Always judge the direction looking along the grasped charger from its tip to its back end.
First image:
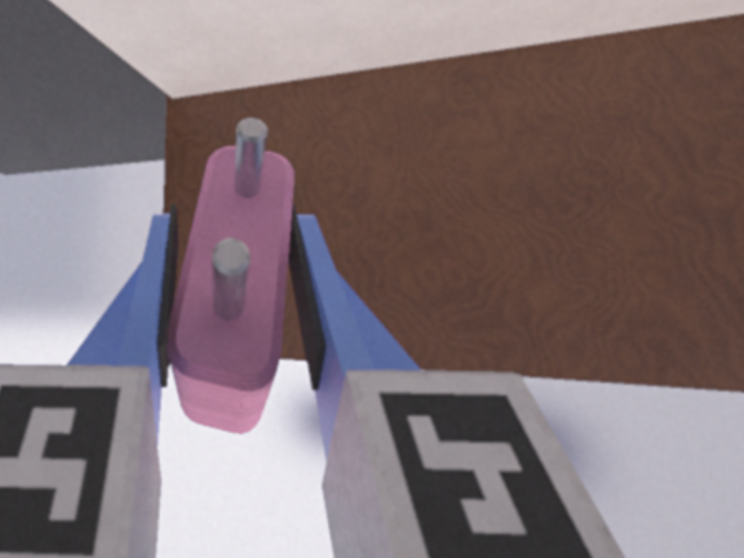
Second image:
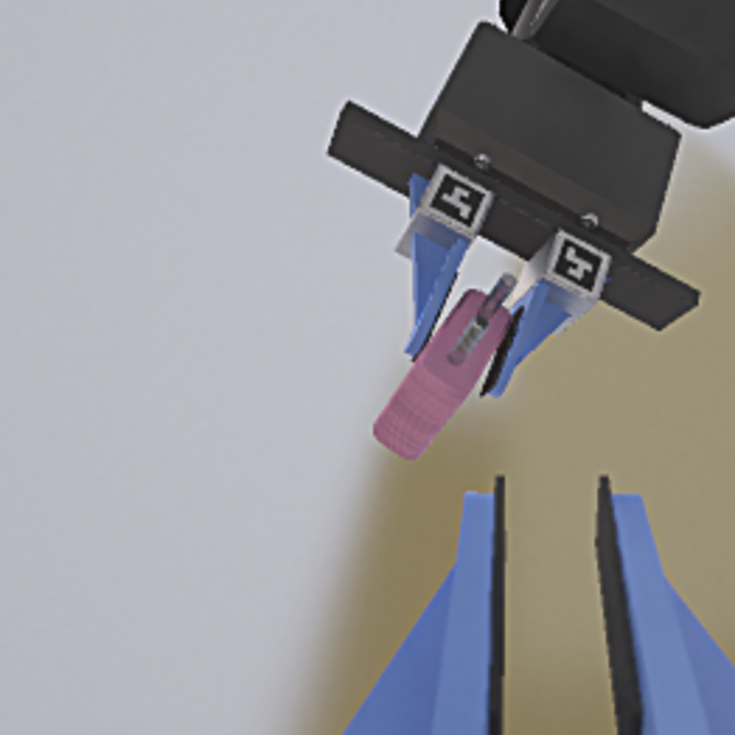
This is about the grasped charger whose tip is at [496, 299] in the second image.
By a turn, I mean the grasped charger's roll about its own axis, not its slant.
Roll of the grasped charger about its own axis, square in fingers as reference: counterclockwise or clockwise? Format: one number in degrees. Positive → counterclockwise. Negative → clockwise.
-11.0
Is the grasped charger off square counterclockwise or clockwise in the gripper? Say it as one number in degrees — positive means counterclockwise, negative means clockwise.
-11.0
